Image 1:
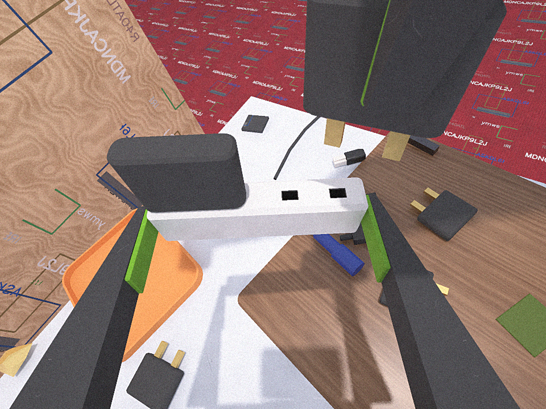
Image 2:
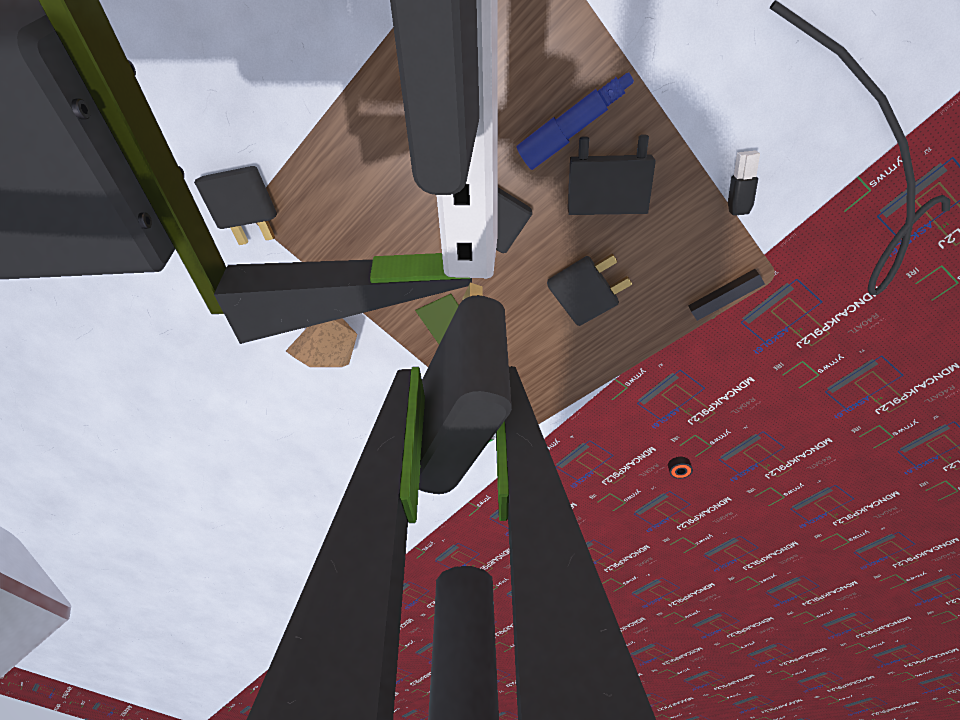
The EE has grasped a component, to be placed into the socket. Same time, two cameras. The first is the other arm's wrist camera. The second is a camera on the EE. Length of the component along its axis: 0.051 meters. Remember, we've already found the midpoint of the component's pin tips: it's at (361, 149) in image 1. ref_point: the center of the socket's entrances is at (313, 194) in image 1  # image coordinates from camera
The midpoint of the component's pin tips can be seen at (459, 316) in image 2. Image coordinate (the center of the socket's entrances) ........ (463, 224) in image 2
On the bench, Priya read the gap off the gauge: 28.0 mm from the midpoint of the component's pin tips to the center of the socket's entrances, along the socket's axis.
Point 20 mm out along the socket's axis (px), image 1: (318, 167)
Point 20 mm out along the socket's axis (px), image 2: (456, 260)
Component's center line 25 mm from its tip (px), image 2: (458, 374)
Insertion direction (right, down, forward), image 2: [0.08, -0.73, 0.68]
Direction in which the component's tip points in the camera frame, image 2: [-0.02, -0.72, 0.70]
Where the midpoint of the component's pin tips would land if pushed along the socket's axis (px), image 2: (468, 262)
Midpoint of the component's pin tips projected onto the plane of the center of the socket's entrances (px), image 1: (347, 190)

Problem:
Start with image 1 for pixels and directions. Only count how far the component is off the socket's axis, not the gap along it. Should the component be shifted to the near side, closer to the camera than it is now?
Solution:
Yes

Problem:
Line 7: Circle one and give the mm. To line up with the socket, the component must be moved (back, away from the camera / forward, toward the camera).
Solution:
Forward, toward the camera, 6.4 mm

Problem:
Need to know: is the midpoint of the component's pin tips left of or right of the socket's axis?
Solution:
Right

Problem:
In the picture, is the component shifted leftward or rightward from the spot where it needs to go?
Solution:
It's shifted rightward.

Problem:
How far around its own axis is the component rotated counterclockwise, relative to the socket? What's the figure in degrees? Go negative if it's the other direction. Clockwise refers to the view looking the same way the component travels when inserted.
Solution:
-24

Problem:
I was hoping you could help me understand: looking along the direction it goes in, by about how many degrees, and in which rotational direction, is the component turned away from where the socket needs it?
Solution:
24° clockwise

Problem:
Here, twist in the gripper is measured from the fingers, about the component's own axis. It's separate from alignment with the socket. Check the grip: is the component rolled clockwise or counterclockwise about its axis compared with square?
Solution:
Clockwise

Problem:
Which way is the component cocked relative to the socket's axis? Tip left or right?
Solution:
Right

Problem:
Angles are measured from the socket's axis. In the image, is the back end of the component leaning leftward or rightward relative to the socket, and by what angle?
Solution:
Leftward, 3°

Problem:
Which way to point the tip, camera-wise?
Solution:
Away from the camera.

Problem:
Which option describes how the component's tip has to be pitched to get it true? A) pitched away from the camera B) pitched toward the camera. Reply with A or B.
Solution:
A

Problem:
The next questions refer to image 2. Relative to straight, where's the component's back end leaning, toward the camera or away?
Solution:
It's leaning toward the camera.

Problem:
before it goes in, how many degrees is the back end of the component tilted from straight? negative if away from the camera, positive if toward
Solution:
+2°
